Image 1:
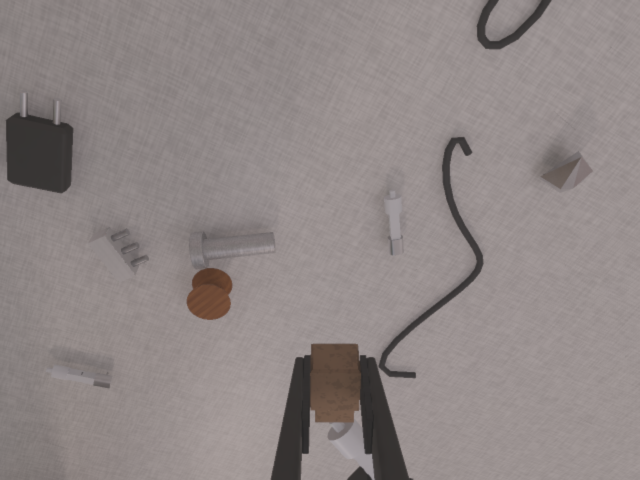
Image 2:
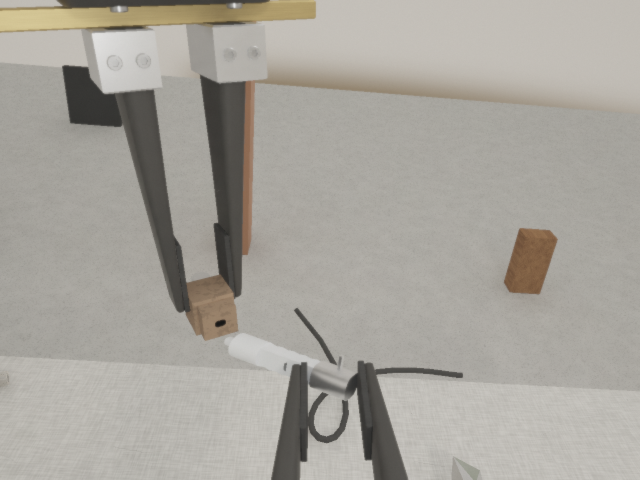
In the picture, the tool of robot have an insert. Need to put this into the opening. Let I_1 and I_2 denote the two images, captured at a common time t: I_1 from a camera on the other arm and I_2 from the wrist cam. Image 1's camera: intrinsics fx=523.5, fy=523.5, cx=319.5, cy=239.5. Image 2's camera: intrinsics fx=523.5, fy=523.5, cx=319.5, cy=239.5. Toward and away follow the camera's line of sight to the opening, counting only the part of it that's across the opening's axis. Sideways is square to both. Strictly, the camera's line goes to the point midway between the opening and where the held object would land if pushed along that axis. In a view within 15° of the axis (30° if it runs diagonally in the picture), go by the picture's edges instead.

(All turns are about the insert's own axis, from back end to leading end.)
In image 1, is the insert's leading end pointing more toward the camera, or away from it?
Toward

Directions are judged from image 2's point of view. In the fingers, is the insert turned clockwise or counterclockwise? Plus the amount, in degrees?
Clockwise, 21°

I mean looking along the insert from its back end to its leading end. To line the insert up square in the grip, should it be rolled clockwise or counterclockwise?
Counterclockwise
